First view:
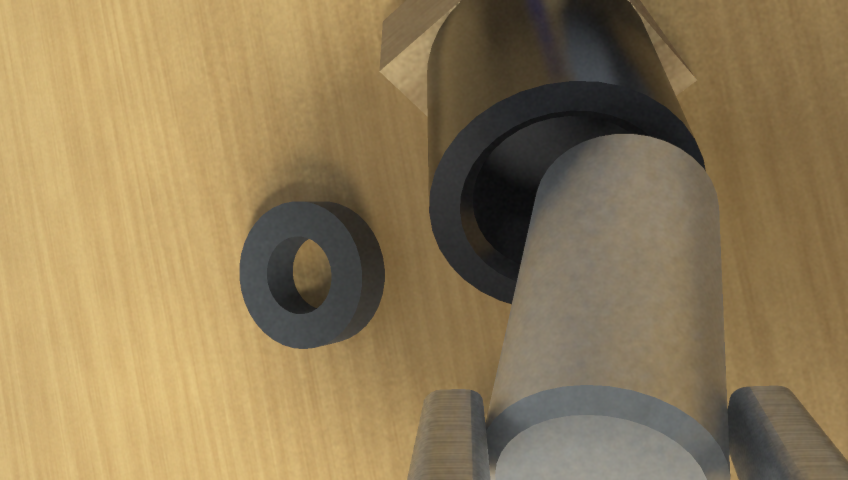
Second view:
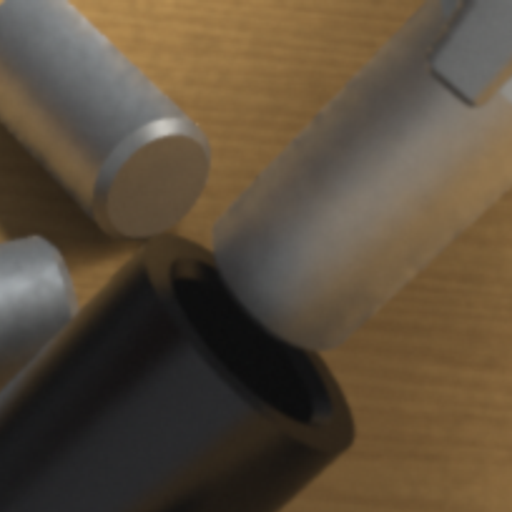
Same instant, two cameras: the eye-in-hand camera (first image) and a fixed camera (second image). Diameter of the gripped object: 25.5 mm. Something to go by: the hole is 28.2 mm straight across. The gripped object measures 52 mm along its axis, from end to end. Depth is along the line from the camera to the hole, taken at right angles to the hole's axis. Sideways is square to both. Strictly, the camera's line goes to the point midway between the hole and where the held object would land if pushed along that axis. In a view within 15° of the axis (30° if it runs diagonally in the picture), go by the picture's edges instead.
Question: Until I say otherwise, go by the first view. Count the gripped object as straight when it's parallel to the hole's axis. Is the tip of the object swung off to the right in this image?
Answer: Yes.

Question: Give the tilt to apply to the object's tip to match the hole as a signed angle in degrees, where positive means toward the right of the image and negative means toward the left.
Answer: -12.1°

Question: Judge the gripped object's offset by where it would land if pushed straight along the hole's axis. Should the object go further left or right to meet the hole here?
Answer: left

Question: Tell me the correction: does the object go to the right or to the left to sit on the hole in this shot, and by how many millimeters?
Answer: To the left, 8.2 millimeters

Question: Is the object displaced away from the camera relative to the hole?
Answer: No
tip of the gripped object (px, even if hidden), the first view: (625, 204)
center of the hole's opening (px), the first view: (567, 205)
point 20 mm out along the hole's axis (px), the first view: (585, 290)
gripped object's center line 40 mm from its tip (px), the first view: (607, 404)
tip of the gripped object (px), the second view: (272, 288)
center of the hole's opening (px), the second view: (252, 341)
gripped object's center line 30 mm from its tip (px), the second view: (410, 153)
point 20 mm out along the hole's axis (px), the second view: (350, 246)
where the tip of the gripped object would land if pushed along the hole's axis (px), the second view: (247, 312)
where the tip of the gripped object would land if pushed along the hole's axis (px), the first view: (619, 184)

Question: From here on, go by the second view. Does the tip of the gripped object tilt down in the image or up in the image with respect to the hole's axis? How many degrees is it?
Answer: 0.0°

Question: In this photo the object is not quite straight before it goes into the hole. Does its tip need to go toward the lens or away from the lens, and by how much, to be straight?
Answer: Toward the lens, 12.6°

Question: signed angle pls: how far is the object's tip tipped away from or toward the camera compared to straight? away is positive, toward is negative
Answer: +12.6°

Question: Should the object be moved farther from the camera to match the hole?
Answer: No
